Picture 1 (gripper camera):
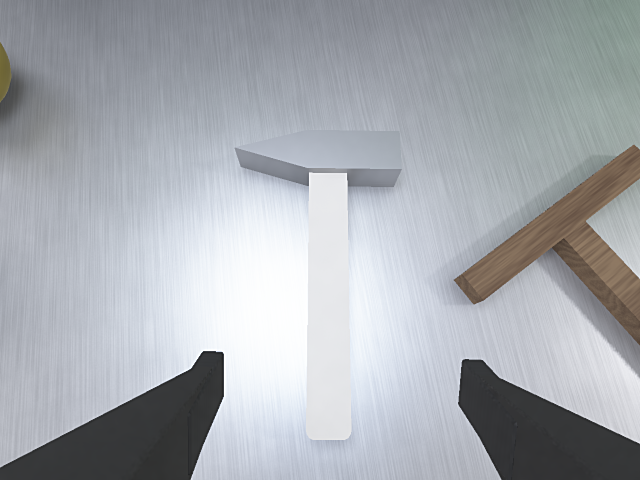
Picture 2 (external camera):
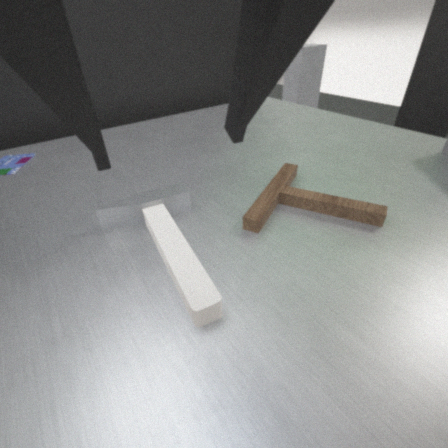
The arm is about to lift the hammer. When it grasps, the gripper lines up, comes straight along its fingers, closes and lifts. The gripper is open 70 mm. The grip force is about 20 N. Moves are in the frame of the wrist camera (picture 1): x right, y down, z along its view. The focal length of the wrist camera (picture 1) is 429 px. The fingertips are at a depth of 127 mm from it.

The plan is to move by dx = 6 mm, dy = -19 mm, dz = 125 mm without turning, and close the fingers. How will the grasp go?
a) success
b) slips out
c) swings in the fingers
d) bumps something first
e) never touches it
c
